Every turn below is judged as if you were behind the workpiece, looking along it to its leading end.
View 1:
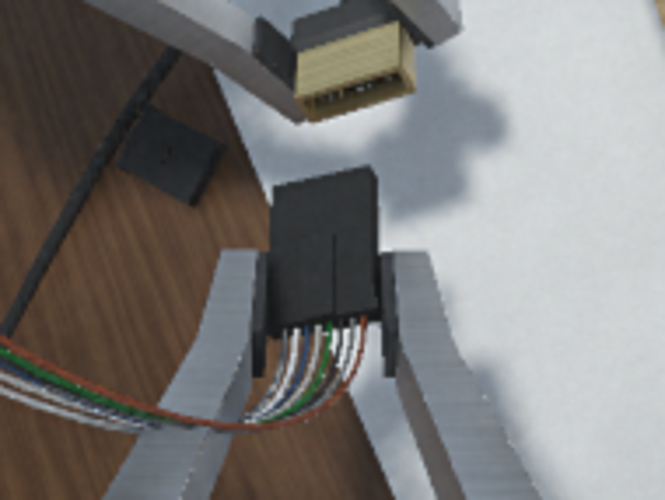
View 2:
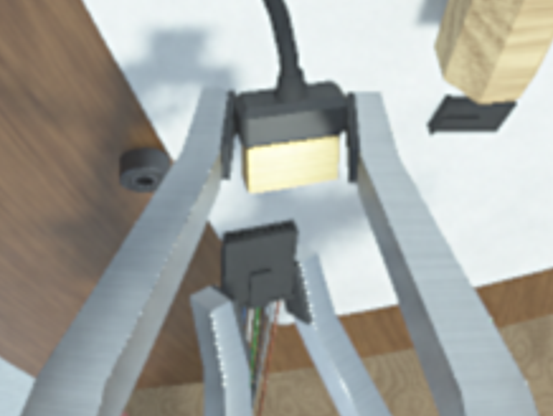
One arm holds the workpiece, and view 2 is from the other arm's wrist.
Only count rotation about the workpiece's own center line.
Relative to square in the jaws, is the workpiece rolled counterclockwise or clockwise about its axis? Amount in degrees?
Counterclockwise, 20.8°
